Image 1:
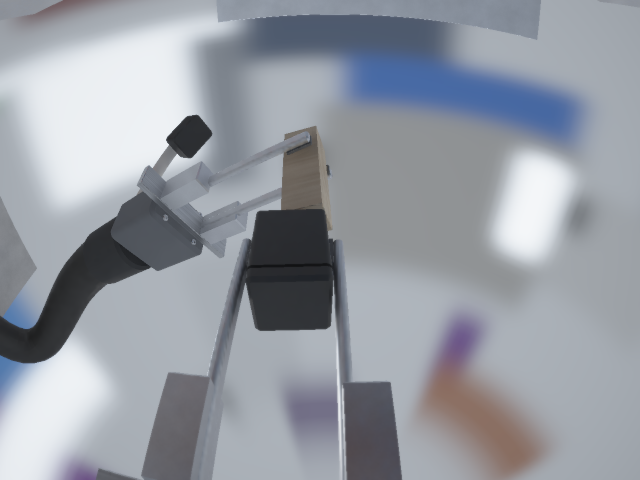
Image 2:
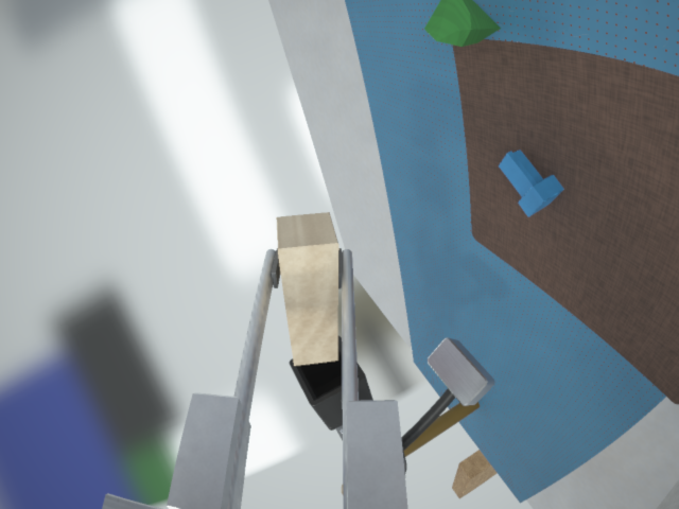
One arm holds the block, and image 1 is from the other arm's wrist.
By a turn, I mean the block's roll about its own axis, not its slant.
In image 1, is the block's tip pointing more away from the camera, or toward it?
toward

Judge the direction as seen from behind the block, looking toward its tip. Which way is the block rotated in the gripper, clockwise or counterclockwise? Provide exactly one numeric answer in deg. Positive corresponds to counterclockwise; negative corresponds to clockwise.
10

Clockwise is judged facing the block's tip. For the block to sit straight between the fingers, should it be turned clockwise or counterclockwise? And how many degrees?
counterclockwise, 10 deg
